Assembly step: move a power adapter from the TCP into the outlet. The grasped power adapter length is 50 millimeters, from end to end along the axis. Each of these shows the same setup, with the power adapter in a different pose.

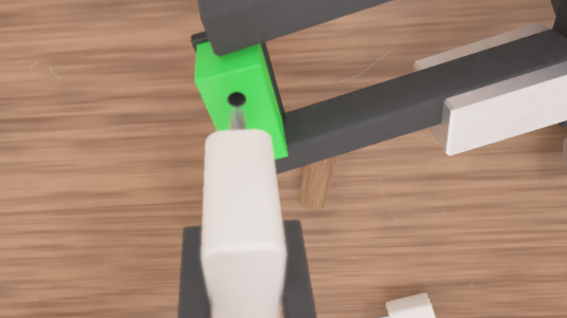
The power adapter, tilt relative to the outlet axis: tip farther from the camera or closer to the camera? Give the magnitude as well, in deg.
0°
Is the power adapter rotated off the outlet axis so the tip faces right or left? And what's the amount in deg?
0°
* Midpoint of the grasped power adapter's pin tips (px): [238, 137]
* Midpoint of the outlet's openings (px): [245, 123]
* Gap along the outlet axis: 6.7 mm

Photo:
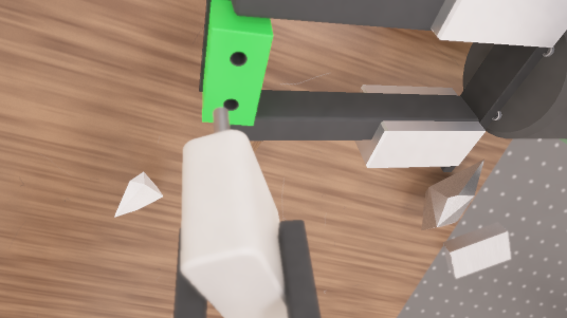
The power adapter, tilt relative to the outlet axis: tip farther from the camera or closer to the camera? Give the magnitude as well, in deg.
1° closer
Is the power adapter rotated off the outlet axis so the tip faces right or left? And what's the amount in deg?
2° left
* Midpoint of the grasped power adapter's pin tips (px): [231, 134]
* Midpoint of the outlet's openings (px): [234, 83]
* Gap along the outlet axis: 25.1 mm

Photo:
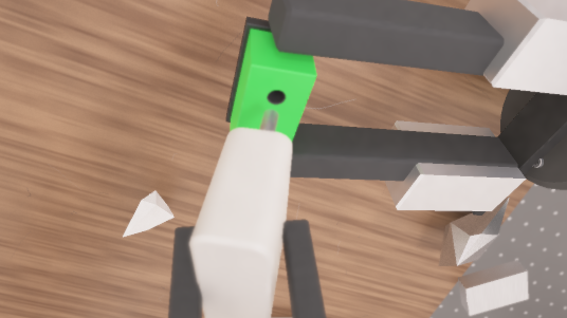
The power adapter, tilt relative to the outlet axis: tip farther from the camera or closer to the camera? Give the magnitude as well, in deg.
3° farther
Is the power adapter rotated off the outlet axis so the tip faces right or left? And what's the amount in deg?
11° right
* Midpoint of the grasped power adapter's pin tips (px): [270, 139]
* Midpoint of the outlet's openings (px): [269, 121]
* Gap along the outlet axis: 8.2 mm

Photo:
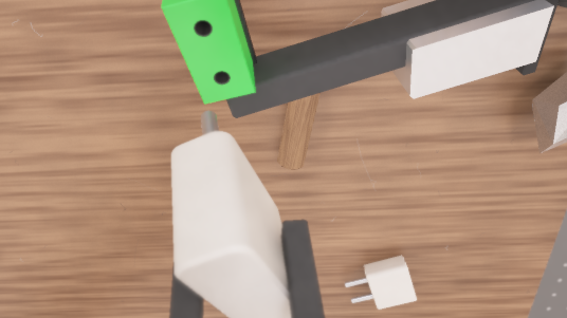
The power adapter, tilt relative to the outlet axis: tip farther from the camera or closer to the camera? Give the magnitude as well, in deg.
1° farther
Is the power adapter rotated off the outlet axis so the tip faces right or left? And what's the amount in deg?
5° left
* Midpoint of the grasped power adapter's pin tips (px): [222, 137]
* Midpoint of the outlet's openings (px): [213, 54]
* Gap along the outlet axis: 27.5 mm

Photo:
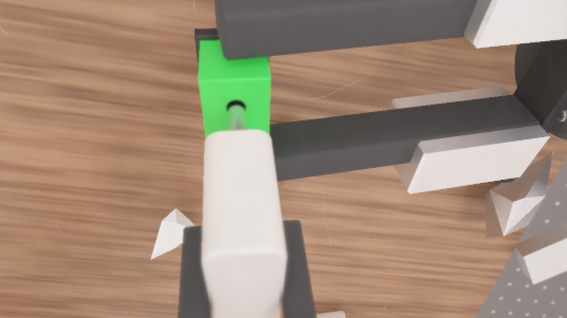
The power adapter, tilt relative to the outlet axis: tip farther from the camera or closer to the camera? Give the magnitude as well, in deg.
0°
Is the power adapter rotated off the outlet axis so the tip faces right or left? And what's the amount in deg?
0°
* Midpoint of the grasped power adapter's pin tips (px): [237, 135]
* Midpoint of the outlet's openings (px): [237, 132]
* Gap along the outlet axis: 1.3 mm

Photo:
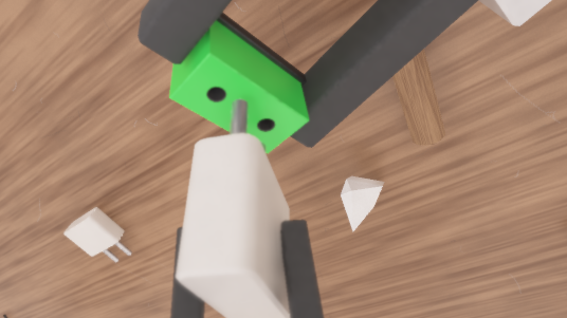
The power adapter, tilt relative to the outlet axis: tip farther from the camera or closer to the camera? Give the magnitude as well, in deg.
8° closer
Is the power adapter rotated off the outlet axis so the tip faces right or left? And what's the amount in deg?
6° right
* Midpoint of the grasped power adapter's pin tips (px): [250, 125]
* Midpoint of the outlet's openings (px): [242, 110]
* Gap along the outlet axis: 6.1 mm

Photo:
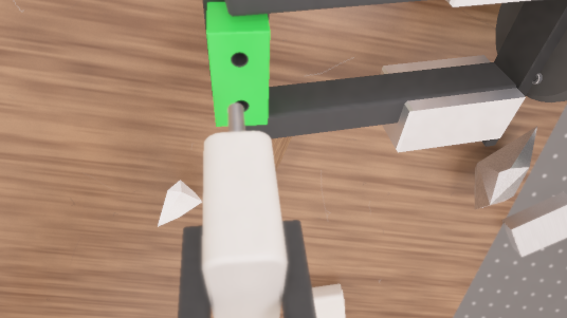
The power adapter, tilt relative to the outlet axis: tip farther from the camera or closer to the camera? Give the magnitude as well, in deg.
3° closer
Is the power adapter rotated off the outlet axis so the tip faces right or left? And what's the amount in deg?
0°
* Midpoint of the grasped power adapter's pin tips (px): [236, 131]
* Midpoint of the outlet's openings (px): [240, 84]
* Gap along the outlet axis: 23.4 mm

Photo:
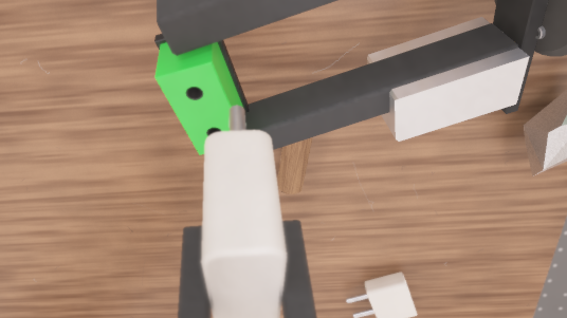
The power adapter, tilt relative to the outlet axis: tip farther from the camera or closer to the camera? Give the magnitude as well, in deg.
0°
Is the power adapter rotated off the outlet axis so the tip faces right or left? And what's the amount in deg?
0°
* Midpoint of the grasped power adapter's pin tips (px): [237, 134]
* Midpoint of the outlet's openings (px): [205, 114]
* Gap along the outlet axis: 20.8 mm
